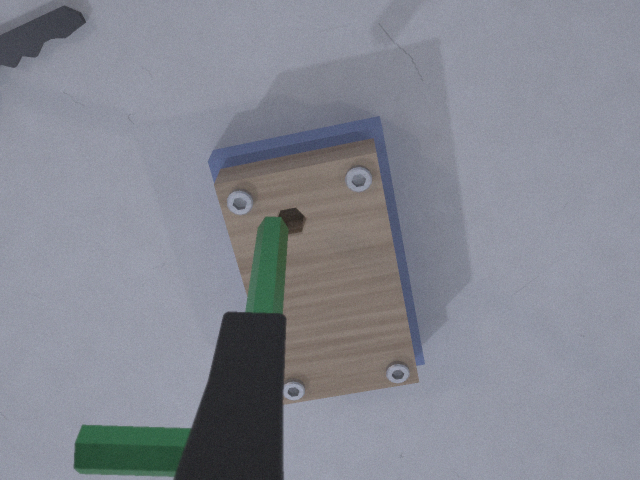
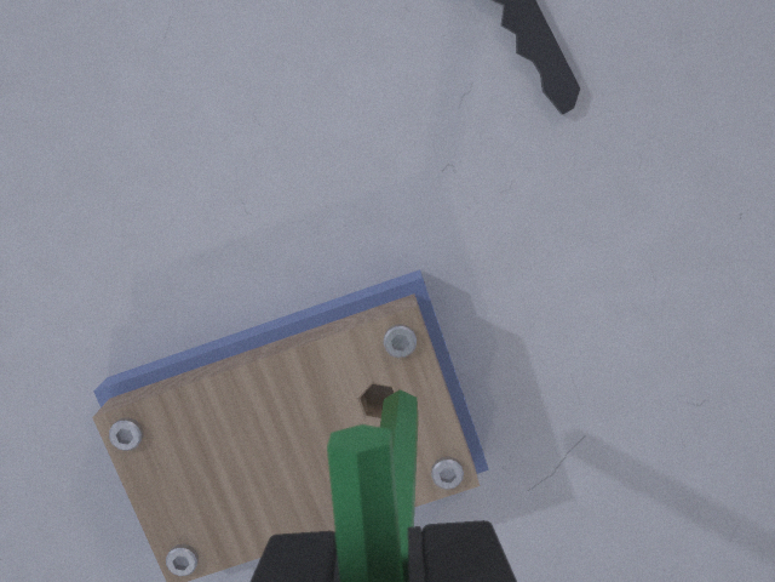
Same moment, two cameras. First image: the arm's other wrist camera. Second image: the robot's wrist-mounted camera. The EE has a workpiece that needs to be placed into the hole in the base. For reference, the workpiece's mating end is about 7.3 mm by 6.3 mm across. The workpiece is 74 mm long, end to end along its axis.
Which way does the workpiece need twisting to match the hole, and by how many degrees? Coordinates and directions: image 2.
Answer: Counterclockwise, 15°

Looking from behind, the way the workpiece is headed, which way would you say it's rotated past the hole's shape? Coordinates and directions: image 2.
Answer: Clockwise.

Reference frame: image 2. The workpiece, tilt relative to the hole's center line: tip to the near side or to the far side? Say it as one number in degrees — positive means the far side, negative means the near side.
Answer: -1

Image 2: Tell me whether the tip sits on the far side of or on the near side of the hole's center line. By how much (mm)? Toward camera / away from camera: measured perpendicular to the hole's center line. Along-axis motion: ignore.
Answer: near side, 4 mm

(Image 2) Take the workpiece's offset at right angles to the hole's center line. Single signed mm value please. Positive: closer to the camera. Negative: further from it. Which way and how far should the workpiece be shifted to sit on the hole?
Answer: -4

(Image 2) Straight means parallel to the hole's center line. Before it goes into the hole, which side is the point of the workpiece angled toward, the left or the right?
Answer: It's angled toward the right.

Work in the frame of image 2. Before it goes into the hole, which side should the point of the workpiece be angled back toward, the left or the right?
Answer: It should be angled back toward the left.

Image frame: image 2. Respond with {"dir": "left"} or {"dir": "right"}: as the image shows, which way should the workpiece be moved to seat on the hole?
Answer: {"dir": "left"}

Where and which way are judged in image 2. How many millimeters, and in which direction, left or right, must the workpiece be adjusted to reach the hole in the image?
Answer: 4 mm, left
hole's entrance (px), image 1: [291, 221]
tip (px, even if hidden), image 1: [273, 227]
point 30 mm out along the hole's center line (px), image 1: [284, 278]
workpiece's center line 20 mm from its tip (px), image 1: [268, 272]
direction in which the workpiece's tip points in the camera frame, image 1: [-0.01, -0.49, 0.87]
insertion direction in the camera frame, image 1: [0.01, -0.44, 0.90]
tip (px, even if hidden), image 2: [401, 406]
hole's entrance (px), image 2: [379, 402]
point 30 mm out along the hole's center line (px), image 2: [379, 462]
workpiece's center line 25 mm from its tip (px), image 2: [395, 464]
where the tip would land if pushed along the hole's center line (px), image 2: [399, 383]
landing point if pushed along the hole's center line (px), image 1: [276, 205]
